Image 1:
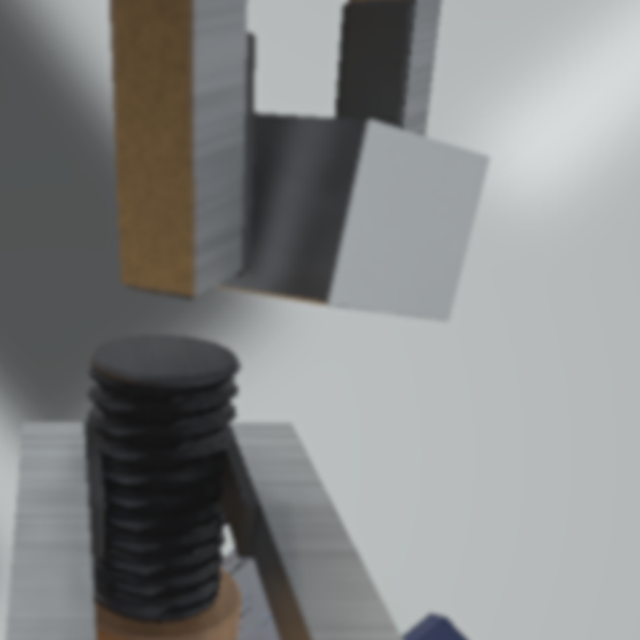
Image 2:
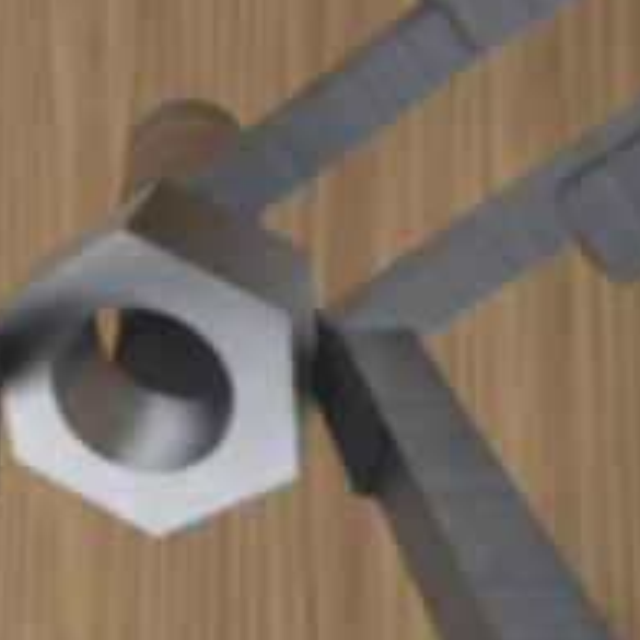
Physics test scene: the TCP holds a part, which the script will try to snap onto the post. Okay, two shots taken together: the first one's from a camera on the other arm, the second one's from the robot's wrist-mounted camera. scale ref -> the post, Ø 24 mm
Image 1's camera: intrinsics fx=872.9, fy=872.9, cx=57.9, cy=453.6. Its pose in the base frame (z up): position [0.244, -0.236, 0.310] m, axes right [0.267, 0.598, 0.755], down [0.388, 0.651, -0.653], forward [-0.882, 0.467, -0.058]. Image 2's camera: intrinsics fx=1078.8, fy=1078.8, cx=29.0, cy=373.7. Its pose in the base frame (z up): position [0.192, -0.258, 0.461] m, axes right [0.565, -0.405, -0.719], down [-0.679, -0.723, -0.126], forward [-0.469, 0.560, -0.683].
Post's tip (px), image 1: (164, 353)
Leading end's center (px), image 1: (279, 294)
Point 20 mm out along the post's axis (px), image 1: (170, 221)
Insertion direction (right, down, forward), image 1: [0.00, 0.92, 0.40]
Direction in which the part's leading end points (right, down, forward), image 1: [-0.15, 0.96, 0.23]
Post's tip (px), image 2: (183, 390)
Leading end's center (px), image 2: (178, 325)
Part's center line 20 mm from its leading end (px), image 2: (141, 391)
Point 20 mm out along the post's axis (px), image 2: (182, 460)
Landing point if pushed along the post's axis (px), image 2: (179, 291)
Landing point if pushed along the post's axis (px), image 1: (271, 373)

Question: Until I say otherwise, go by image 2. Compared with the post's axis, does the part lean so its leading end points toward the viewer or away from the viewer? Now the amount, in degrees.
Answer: Away, 1°

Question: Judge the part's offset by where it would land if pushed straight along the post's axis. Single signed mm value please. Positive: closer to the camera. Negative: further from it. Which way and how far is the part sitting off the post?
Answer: 17

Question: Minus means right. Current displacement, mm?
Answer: 1 mm

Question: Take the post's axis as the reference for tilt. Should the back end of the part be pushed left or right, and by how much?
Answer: Right, 13°

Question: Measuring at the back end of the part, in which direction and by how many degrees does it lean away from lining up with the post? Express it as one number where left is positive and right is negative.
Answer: +13°
